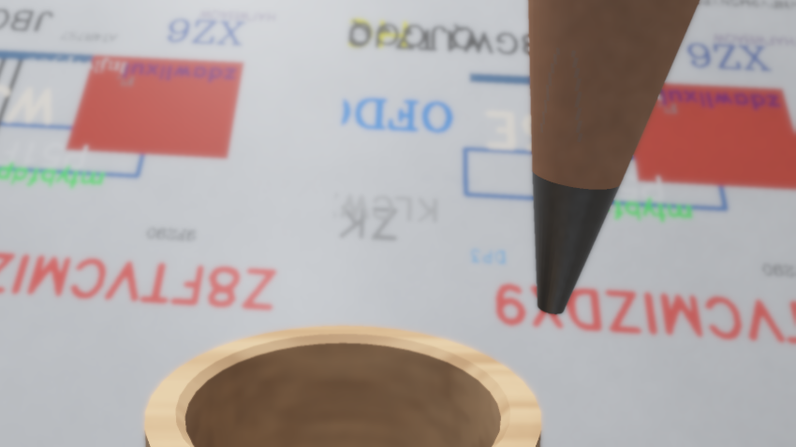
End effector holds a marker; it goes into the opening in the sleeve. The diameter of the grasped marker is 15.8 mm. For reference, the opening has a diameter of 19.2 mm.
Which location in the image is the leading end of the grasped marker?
(550, 308)
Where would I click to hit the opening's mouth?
(342, 395)
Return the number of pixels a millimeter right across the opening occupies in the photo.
16.0
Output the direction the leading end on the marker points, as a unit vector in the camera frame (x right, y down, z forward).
[-0.07, 0.94, 0.34]
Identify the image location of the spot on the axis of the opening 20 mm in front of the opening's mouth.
(342, 68)
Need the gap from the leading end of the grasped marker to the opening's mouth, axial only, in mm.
6.2 mm
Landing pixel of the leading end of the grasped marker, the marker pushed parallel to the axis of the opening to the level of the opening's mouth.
(544, 405)
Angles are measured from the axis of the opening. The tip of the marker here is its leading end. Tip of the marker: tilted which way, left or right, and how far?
5° to the left
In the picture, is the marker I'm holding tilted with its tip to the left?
Yes
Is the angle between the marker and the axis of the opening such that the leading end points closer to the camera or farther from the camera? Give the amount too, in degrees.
farther, 9°
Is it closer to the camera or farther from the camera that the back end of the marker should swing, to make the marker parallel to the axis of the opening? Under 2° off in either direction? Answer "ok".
farther
